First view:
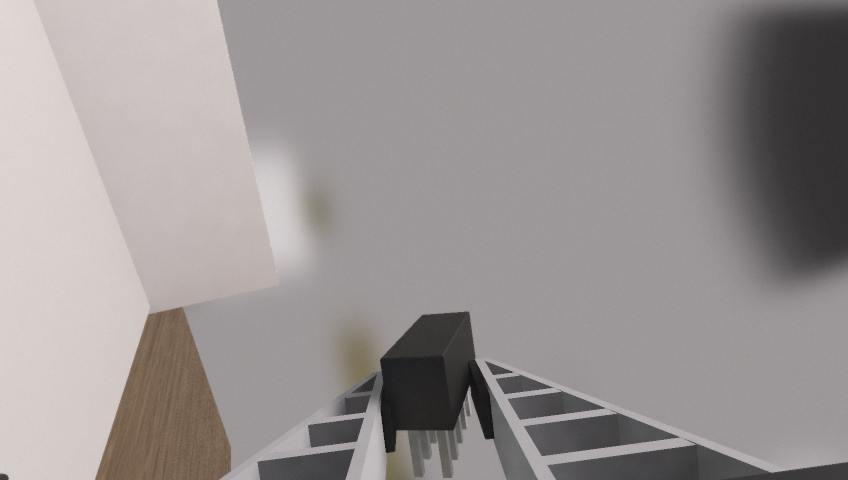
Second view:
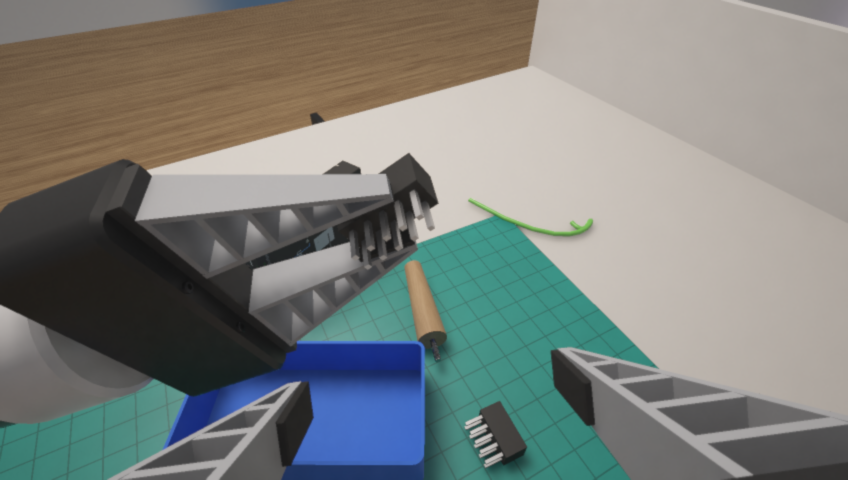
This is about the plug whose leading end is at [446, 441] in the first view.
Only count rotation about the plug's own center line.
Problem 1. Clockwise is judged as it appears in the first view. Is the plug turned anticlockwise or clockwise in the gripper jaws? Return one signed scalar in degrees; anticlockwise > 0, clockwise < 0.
-16.9

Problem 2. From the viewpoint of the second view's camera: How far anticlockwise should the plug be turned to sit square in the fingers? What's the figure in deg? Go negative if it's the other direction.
-16.9

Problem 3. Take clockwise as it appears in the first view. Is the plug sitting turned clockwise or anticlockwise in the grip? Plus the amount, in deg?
Clockwise, 16.9°
